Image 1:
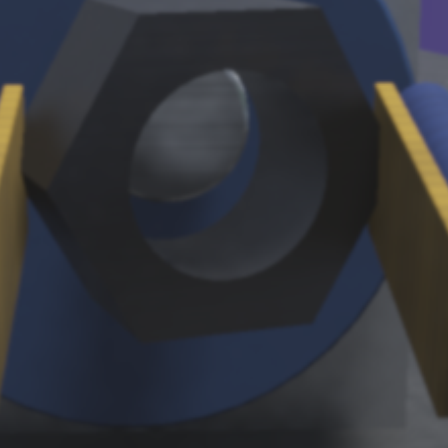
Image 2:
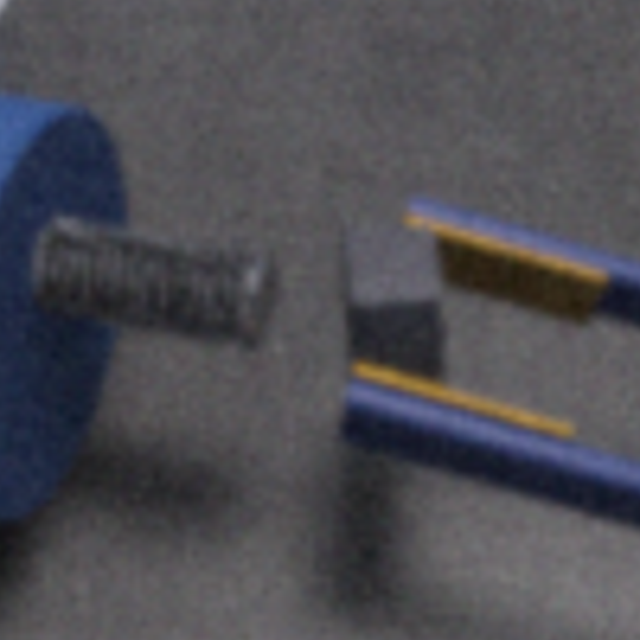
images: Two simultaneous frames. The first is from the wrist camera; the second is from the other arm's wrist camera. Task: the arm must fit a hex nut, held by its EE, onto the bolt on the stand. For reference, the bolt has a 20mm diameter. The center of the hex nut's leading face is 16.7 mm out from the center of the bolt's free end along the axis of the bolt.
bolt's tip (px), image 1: [167, 122]
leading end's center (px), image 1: [170, 145]
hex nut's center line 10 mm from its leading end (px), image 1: [204, 163]
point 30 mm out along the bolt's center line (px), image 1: [173, 167]
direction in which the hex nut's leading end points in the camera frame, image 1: [-0.36, -0.25, 0.90]
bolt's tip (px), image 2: [264, 304]
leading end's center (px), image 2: [347, 319]
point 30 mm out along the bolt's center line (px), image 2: [414, 332]
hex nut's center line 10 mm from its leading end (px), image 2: [399, 316]
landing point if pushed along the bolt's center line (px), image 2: [264, 304]
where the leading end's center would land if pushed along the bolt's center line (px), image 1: [167, 122]
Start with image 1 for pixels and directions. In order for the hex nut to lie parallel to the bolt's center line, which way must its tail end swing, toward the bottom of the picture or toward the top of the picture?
up
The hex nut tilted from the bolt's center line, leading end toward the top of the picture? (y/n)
yes
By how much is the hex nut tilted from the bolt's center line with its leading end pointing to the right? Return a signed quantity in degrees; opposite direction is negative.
-19
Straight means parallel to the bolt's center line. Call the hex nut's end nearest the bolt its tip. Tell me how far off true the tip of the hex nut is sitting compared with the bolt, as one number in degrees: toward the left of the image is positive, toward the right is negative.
19°
